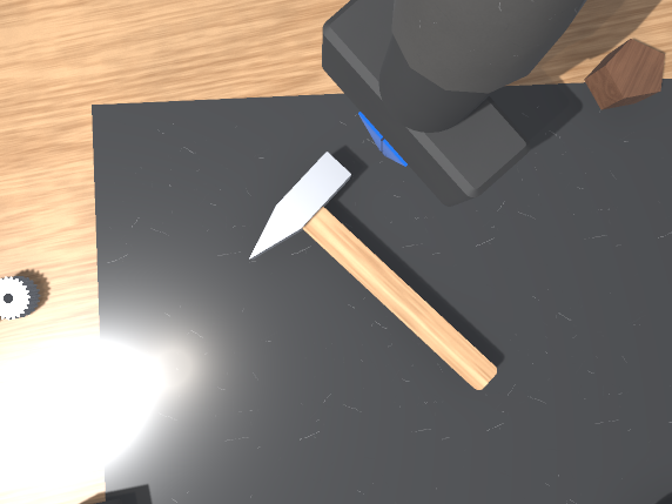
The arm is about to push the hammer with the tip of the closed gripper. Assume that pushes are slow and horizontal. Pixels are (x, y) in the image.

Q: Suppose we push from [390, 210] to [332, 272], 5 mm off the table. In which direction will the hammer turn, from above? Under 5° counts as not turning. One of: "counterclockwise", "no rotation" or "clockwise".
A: clockwise
